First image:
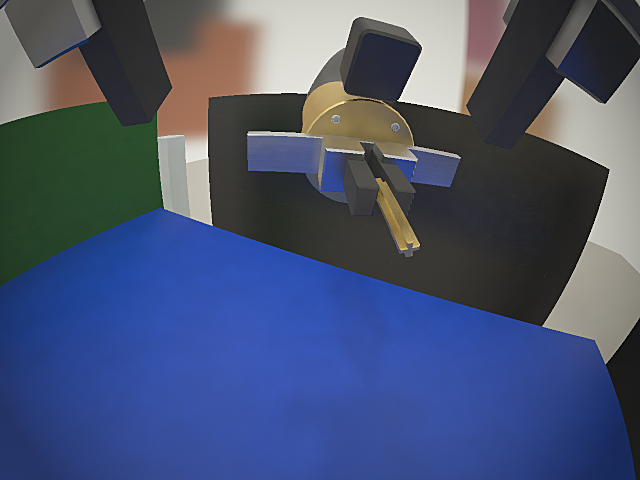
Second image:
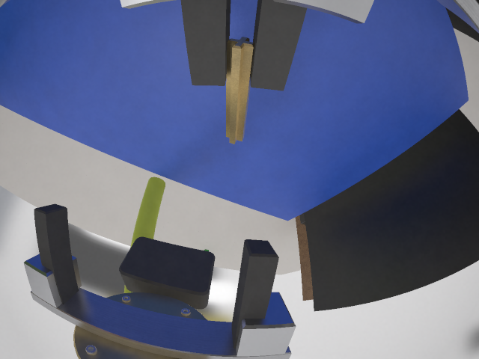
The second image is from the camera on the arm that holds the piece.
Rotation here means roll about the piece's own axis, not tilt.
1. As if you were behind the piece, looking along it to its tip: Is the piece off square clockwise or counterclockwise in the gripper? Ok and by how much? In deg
clockwise, 17°
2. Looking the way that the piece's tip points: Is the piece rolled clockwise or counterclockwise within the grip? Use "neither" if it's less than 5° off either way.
clockwise
